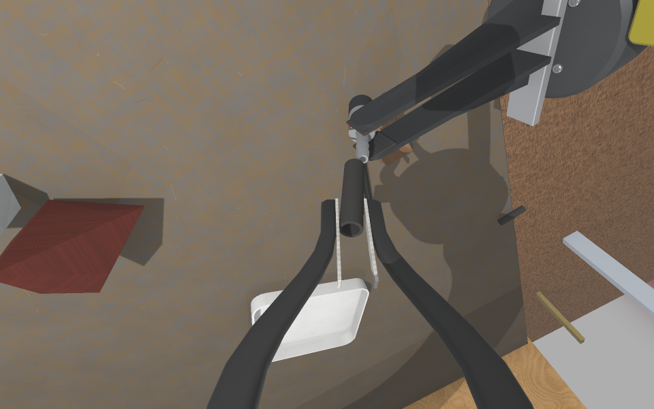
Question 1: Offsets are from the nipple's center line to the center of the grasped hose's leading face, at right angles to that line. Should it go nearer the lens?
Yes
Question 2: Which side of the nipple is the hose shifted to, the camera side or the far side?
The far side, 1.6 mm.
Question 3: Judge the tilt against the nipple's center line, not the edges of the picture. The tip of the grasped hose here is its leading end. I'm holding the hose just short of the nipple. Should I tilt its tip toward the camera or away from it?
Toward the camera.
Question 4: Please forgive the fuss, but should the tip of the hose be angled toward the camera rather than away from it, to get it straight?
Yes
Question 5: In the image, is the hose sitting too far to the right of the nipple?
No
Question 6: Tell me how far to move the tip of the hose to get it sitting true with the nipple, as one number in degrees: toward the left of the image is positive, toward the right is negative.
2°
